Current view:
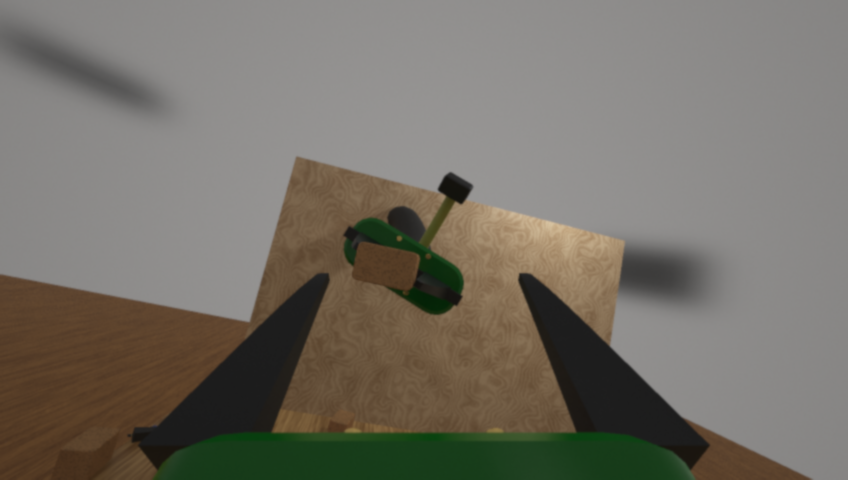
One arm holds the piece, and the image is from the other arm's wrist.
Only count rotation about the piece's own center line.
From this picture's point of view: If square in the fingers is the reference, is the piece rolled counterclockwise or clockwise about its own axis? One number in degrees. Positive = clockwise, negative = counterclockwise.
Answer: -19

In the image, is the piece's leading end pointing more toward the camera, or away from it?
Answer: Toward

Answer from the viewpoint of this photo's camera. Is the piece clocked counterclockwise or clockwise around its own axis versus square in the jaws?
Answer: Counterclockwise

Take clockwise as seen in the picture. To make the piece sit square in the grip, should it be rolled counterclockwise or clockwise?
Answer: Clockwise

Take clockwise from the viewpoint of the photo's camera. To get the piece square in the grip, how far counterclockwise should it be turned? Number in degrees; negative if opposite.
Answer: -19
